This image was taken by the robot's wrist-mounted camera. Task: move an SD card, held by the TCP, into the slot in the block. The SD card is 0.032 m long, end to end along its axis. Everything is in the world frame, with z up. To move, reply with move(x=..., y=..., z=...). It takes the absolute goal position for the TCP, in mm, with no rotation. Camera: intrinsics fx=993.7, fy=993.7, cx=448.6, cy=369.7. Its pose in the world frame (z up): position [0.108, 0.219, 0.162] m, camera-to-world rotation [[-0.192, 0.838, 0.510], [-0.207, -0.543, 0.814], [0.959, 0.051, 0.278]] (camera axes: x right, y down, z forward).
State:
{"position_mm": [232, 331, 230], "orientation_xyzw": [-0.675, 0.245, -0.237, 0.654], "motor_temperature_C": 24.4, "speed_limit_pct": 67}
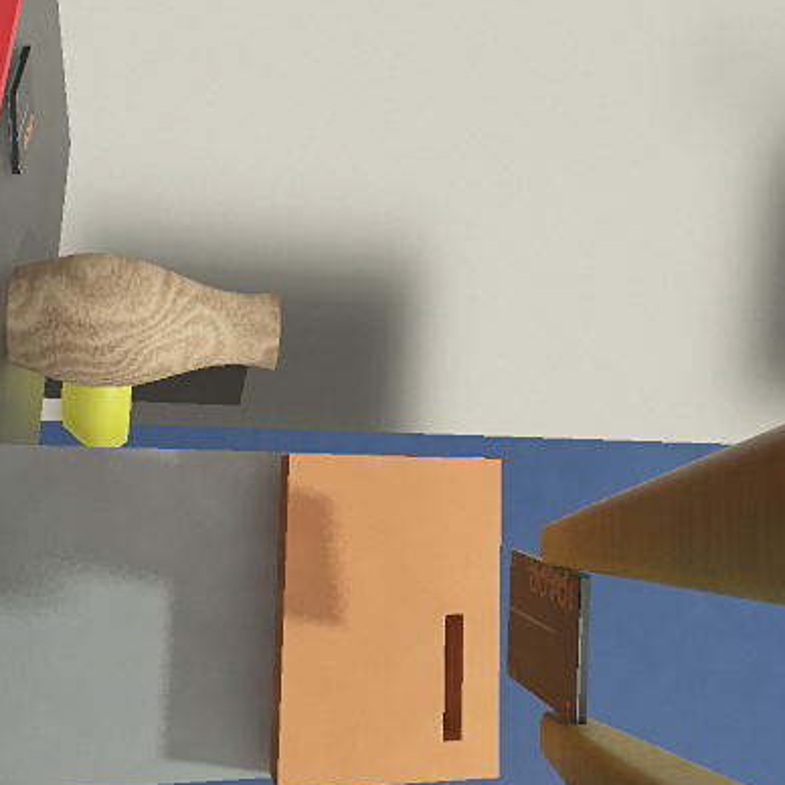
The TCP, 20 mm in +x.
move(x=252, y=331, z=230)

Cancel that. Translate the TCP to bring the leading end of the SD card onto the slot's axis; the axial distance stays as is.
move(x=244, y=321, z=224)

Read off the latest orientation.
[-0.675, 0.245, -0.237, 0.654]
